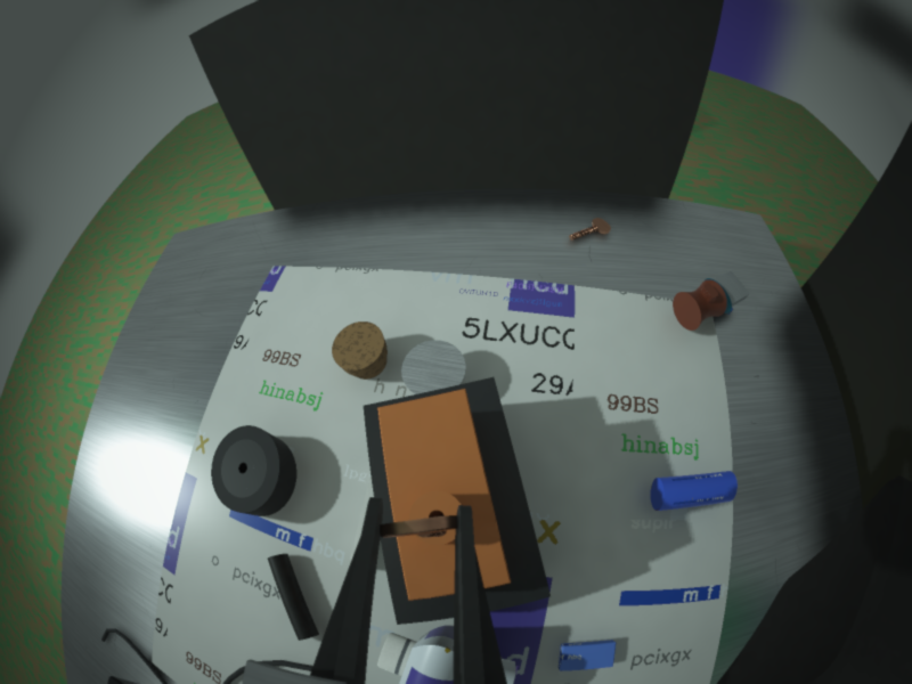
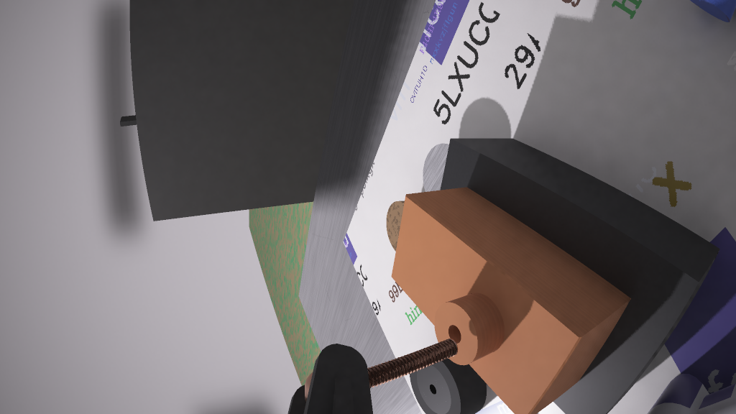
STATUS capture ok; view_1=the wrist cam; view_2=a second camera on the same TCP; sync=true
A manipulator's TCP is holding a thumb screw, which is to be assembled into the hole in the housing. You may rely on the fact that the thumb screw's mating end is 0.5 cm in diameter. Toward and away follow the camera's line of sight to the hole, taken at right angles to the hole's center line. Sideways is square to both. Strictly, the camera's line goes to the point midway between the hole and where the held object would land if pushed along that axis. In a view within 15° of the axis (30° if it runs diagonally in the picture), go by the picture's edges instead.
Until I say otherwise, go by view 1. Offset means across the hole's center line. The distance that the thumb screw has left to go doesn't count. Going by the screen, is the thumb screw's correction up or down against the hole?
The correction is up on the screen.

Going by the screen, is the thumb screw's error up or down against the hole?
The error is down on the screen.

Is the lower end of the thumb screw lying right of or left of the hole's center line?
Right

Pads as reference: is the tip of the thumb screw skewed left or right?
Right

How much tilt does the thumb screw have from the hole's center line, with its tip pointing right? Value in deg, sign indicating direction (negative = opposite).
0.0

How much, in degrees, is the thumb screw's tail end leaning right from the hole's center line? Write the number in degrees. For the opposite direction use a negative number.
0.0
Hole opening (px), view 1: [436, 517]
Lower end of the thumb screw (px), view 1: [439, 529]
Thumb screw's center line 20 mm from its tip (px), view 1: [428, 528]
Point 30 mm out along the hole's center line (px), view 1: [418, 513]
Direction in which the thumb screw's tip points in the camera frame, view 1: [0.09, 0.49, 0.87]
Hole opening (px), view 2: [454, 334]
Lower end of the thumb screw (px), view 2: [452, 346]
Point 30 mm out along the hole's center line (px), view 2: [357, 369]
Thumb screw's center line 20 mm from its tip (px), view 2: [387, 371]
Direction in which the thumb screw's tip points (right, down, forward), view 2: [0.88, -0.12, 0.45]
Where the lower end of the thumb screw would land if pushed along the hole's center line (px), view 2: [464, 341]
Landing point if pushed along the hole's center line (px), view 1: [441, 529]
